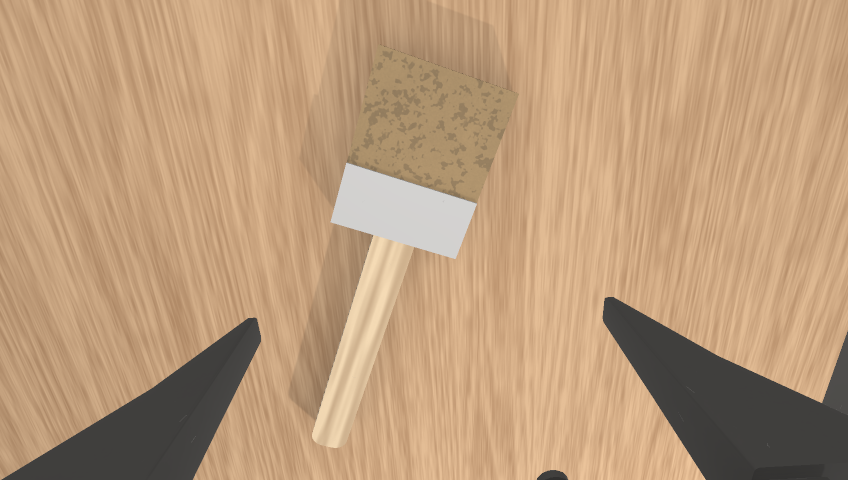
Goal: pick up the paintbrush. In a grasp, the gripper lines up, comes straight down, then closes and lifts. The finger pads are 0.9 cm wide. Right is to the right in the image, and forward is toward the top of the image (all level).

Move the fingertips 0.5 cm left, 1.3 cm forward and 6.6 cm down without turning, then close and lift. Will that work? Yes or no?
Yes
